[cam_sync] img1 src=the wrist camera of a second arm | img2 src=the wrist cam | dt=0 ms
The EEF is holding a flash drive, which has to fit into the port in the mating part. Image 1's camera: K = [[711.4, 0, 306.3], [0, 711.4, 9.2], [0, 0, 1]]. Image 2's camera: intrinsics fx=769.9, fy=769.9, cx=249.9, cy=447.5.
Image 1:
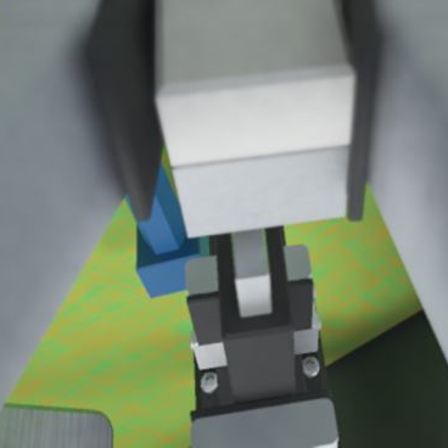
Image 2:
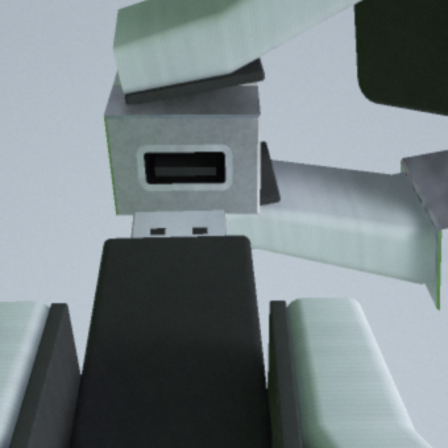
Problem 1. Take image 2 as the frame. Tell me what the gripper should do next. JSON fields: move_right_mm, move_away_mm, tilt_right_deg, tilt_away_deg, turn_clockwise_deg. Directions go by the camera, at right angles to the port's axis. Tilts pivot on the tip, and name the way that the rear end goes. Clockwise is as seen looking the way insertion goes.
{"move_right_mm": 0.0, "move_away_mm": 2.1, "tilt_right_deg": -2, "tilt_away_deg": 0, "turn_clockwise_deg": 0}
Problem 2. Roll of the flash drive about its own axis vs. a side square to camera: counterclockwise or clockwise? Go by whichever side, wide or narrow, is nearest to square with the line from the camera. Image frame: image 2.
Counterclockwise
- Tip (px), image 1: (248,234)
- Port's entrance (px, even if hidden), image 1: (256,133)
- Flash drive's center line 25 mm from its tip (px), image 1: (256,312)
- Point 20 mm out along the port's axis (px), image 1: (262,219)
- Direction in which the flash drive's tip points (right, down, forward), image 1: [0.01, -0.72, -0.69]
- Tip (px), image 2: (180,226)
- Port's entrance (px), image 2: (185,168)
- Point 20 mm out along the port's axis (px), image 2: (180,229)
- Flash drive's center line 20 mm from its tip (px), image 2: (178,309)
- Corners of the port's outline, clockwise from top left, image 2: (143,152), (225,151), (225,183), (146,184)
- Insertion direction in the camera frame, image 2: [-0.03, -0.69, 0.73]
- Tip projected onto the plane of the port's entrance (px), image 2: (186,154)
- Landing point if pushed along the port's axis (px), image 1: (238,138)
